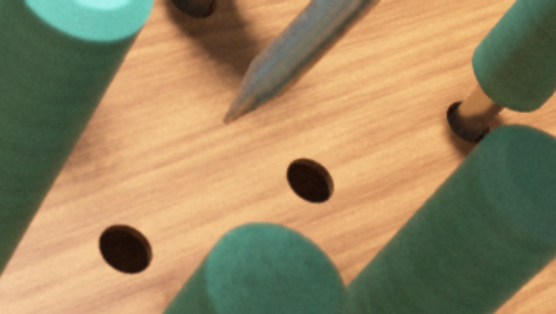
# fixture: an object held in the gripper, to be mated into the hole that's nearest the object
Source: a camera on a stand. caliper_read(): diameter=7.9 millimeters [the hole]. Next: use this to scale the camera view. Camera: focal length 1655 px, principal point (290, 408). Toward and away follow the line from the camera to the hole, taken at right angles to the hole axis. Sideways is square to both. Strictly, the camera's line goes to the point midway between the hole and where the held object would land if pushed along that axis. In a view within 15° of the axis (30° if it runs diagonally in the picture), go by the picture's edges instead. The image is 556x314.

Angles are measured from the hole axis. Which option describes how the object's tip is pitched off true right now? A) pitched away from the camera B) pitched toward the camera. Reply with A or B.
B
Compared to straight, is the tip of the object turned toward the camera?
Yes
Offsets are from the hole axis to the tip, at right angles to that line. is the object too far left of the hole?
no
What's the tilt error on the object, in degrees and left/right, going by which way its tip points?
9.2° left
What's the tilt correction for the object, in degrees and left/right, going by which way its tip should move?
9.2° right
